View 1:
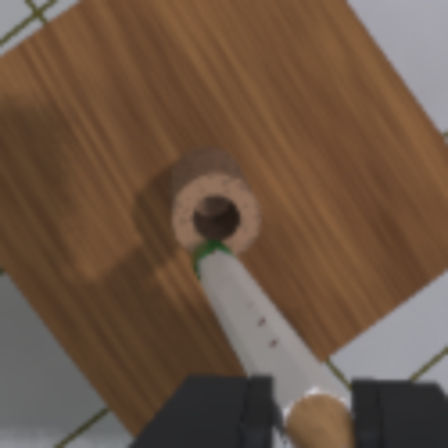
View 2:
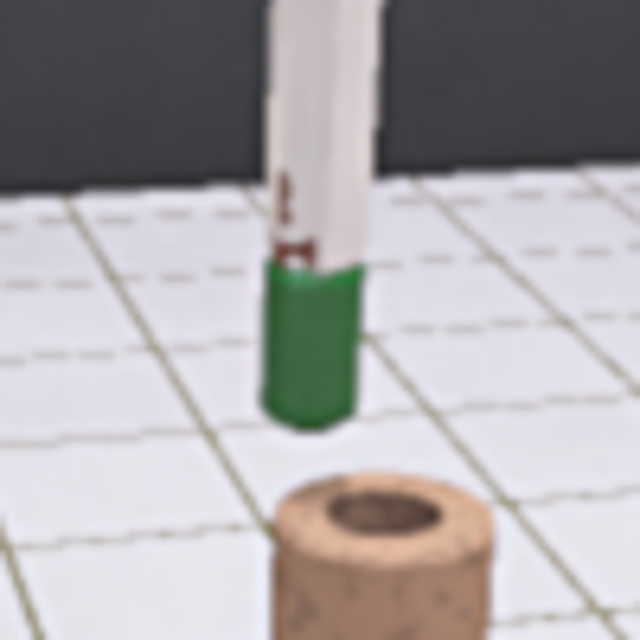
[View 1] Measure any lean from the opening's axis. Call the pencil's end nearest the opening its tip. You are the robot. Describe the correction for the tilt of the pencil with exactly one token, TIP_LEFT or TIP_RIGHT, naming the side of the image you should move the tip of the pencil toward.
TIP_RIGHT

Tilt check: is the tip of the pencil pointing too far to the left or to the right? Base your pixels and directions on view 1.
left

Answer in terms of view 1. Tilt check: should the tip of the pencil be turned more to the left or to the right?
right

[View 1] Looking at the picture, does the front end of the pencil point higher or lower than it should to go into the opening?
lower

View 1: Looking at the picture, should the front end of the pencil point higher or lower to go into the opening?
higher

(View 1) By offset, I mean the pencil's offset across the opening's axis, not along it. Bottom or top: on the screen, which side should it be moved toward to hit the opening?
top

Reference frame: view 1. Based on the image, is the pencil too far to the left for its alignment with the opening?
Yes
